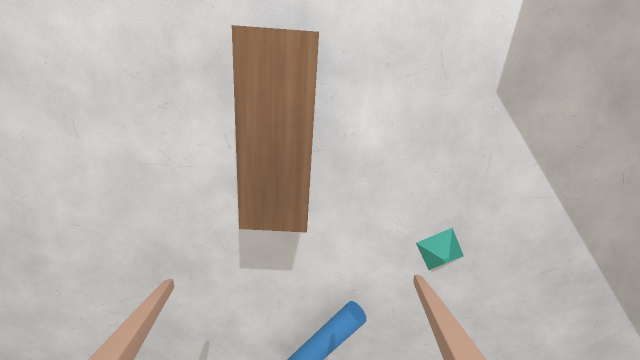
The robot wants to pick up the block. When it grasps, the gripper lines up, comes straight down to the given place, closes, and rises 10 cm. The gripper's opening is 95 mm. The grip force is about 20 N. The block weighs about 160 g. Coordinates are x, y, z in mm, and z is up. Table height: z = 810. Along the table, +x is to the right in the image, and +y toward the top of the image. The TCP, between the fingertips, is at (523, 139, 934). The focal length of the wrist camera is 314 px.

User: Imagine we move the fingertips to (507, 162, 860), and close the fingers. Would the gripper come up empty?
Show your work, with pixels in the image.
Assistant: Open fingertips: (192, 165) and (355, 163)
Their height above the table: 50 mm
Way in: clear.
The fingers overlap it by 5 mm from their tips.
Width at the pads: 41 mm
Once gripped, the pads press on it about 5° from head-on.
Weight: about 160 g
Center of mass: (279, 130), 15 mm horizontally from the middle of where it's gripped
The pads can hold that.
Answer: No.

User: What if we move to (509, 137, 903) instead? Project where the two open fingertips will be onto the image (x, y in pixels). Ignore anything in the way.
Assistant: (173, 243) and (367, 240)

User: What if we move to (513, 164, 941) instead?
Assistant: (123, 241) and (398, 236)

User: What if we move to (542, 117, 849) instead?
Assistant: (261, 222) and (402, 220)

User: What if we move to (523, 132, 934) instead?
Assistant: (177, 297) and (411, 293)

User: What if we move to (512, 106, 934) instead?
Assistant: (162, 344) and (380, 340)
